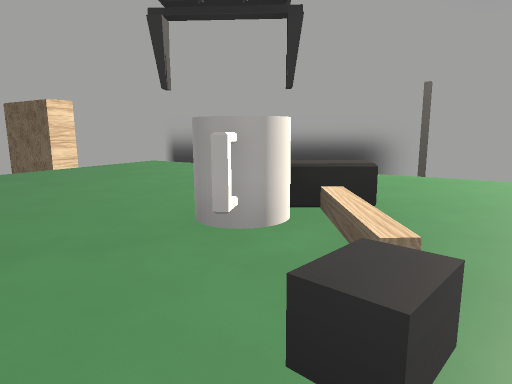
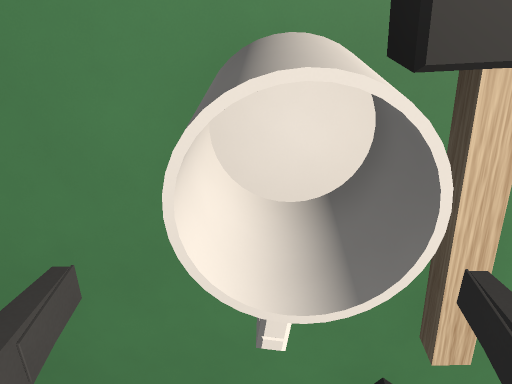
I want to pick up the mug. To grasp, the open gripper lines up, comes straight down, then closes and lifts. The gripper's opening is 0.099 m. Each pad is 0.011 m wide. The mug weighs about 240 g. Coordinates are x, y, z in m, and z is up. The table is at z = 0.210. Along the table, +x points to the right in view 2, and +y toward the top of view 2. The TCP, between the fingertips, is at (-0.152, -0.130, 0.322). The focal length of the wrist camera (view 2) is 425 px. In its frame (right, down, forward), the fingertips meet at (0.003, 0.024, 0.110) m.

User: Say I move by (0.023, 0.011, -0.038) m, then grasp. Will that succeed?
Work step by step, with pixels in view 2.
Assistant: Open fingertips: (187, 183) and (490, 184)
Their height above the table: 0.073 m
Way in: a finger hits the mug at (176, 187).
Answer: No.

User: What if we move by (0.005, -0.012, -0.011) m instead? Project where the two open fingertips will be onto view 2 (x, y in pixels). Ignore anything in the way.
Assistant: (118, 291) and (453, 295)

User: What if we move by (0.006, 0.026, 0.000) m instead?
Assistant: (81, 191) and (510, 194)

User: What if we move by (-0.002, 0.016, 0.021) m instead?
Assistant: (10, 282) and (510, 288)

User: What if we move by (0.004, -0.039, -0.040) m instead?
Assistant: (149, 298) and (408, 301)

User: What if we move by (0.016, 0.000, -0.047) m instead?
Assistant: (174, 200) and (451, 201)
